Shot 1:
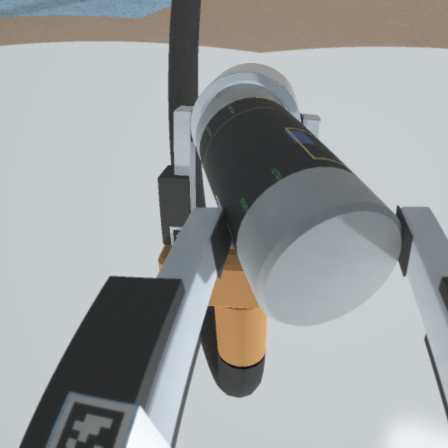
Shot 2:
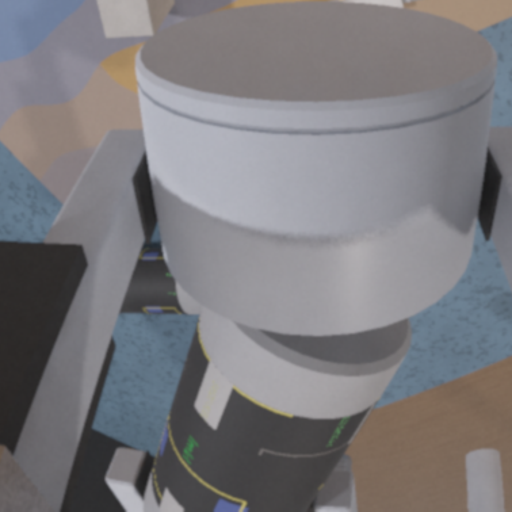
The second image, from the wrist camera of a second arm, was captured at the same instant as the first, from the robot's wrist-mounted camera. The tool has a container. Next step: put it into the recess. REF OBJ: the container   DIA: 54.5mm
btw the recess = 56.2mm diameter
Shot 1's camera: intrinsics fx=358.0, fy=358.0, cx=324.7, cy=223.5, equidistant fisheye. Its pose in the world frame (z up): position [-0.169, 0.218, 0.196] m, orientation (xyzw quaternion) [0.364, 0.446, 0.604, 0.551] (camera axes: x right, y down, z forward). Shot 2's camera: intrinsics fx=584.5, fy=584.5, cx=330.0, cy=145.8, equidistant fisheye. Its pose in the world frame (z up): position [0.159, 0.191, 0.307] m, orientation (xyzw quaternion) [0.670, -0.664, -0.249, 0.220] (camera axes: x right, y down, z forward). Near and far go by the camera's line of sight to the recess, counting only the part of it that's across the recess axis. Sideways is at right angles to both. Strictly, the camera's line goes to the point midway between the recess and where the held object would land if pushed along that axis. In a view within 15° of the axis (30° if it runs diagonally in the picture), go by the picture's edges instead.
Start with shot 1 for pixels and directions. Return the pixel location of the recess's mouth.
(245, 127)

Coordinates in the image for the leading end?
(241, 133)

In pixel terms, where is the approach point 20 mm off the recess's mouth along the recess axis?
(242, 137)

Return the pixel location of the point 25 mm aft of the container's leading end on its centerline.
(253, 152)

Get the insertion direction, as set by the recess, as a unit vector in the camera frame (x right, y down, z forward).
[-0.11, -0.54, 0.84]

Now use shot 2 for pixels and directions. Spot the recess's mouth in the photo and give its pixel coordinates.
(317, 228)

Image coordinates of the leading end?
(318, 294)

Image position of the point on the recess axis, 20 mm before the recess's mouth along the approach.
(318, 293)

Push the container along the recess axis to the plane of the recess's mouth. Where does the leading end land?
(317, 220)

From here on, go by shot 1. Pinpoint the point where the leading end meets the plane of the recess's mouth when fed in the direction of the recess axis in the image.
(245, 122)

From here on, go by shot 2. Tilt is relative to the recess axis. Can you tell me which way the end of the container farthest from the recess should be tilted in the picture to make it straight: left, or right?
Right

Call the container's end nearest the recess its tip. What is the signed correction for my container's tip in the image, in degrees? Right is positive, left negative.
-21°

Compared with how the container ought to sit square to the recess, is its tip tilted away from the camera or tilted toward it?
Away from the camera

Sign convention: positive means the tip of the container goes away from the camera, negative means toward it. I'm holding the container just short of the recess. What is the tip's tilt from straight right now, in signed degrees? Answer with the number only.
4

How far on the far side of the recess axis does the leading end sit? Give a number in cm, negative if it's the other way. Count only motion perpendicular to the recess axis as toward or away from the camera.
0.3

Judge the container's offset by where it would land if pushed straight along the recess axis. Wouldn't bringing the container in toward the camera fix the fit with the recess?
Yes

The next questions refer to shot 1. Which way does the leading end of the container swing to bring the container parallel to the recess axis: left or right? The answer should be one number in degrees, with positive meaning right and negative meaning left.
21

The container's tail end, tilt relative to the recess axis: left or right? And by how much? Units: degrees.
21° right
